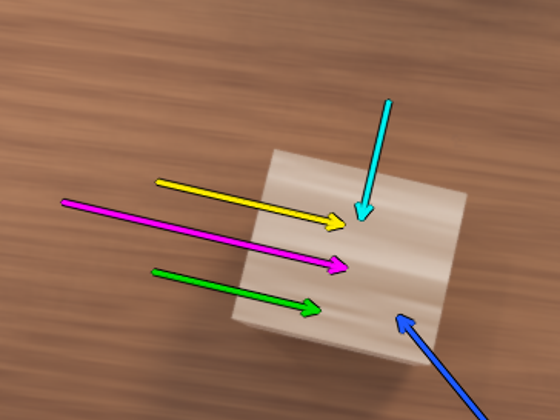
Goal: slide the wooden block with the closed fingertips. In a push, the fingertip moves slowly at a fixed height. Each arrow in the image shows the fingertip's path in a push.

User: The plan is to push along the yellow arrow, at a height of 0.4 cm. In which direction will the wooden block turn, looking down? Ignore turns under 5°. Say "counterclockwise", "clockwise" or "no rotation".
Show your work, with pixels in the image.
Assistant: The push goes from [158, 182] to [341, 224].
In the image, it goes mostly right.
The center of mass is at [349, 265]. Projected to the push's height, it's at [348, 271].
The push's line passes above the center of mass.
Pushing right, above the center of mass, turns it clockwise.
Answer: clockwise
